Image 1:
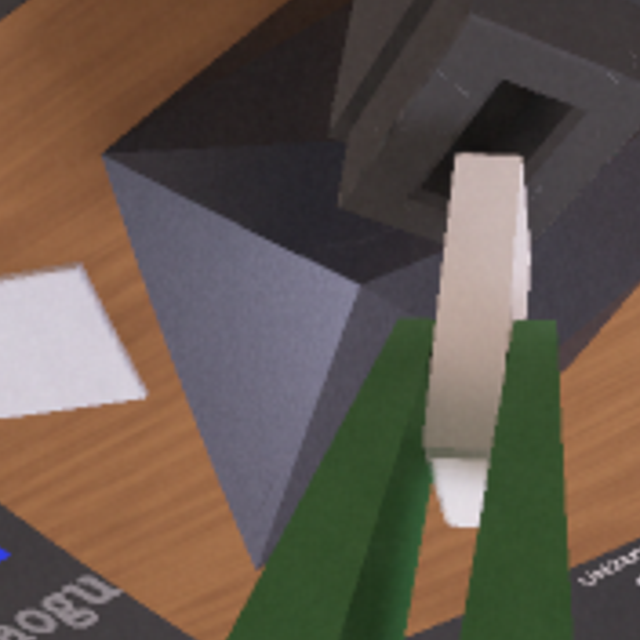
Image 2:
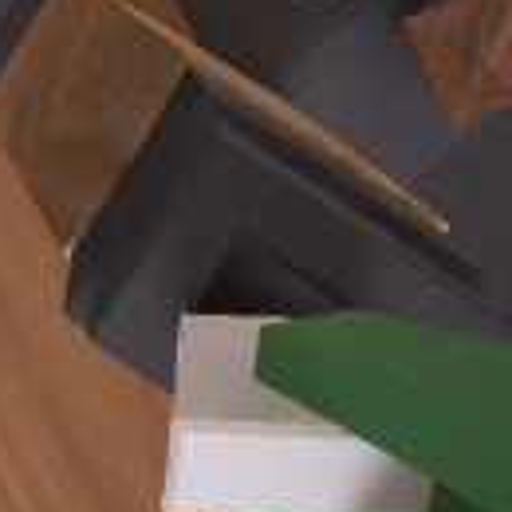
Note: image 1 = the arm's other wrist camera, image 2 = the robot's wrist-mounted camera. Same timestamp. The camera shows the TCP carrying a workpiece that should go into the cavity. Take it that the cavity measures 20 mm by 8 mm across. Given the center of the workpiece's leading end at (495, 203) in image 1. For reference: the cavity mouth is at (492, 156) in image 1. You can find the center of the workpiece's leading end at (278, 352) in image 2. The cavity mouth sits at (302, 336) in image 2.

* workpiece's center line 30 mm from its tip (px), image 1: (471, 476)
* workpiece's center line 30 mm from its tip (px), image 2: (301, 465)
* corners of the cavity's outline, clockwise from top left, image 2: (241, 241), (410, 354), (358, 428), (191, 316)
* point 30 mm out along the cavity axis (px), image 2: (352, 453)
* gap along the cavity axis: 4.1 mm
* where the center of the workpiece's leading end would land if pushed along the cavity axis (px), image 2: (274, 339)
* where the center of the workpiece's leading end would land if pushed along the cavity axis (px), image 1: (497, 173)

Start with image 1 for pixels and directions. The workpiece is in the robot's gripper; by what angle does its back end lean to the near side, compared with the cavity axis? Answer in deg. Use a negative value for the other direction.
-3.4

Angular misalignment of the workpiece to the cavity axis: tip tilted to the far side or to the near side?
near side

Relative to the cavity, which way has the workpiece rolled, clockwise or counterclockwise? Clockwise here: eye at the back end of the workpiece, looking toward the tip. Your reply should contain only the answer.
counterclockwise

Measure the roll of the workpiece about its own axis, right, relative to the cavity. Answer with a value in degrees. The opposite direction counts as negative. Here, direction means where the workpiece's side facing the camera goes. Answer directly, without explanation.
-30.1

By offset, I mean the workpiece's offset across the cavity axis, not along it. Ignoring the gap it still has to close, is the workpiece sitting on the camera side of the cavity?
No

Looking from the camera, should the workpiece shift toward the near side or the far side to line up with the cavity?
Near side

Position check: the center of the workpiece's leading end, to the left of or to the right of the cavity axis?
right

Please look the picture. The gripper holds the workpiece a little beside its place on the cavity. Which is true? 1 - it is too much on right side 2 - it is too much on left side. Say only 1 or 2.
1

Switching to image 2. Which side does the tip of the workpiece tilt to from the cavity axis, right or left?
right

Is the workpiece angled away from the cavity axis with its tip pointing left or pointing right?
right
